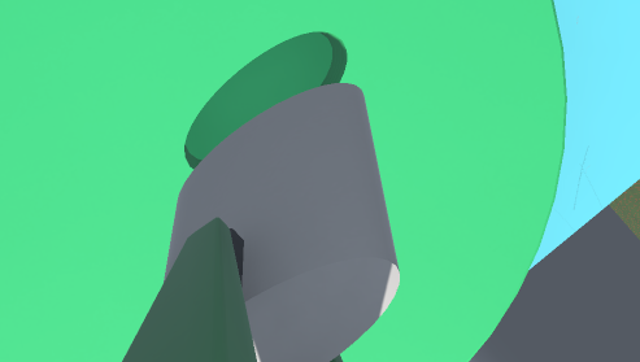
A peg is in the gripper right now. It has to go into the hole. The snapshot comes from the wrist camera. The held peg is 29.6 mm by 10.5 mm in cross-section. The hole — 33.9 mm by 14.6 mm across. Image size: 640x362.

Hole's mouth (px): (265, 103)
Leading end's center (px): (268, 154)
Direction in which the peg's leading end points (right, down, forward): [0.03, -0.42, 0.91]
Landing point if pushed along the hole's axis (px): (247, 120)
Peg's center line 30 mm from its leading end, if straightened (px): (293, 195)
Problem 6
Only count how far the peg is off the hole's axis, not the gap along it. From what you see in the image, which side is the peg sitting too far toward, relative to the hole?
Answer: The left
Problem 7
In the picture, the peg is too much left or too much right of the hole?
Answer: Too much left
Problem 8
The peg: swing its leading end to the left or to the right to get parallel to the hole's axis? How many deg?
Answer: Left, 5°
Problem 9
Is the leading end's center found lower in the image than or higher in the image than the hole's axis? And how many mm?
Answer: Lower, 2.9 mm
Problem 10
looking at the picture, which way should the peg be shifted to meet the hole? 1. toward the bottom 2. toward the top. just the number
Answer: 2
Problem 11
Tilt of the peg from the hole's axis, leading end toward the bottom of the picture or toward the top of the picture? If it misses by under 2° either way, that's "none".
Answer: Up
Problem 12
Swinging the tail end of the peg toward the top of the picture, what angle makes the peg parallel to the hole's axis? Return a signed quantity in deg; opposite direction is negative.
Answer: 21
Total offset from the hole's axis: 4.2 mm
